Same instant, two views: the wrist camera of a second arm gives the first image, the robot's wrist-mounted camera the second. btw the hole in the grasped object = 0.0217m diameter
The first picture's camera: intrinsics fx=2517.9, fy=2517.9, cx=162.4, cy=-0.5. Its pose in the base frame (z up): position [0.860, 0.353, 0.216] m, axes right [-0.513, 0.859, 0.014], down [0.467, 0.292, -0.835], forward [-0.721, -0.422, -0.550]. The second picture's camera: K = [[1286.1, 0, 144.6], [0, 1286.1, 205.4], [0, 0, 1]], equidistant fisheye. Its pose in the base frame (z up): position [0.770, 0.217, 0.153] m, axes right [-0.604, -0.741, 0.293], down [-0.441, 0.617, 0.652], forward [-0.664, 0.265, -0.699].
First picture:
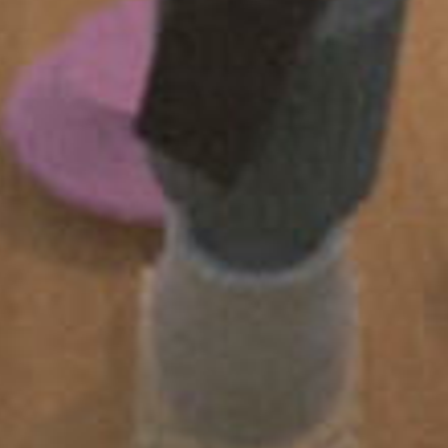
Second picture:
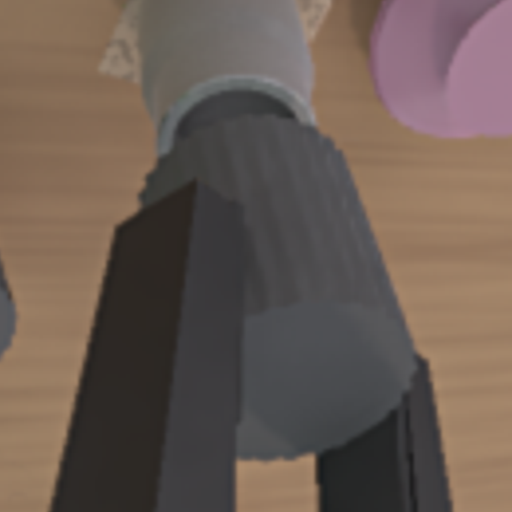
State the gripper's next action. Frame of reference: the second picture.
Tilt the grasped object's back end 5° to the left and 6° nearer to the camera, pivoting on its leading end. Then push it straight on.
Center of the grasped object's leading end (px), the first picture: (262, 152)
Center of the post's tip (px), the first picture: (258, 211)
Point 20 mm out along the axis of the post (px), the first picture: (264, 105)
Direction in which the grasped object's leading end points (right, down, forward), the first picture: [-0.06, 0.73, 0.68]
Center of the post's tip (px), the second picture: (237, 145)
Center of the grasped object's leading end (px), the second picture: (245, 199)
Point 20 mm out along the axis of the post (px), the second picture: (252, 242)
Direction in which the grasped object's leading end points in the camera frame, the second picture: [-0.13, -0.67, 0.73]
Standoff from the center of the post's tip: 11.5 mm
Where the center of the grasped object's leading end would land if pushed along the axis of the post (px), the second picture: (236, 146)
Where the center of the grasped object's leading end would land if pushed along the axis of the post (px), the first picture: (259, 211)

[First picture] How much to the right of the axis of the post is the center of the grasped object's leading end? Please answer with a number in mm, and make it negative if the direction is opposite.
+0.1
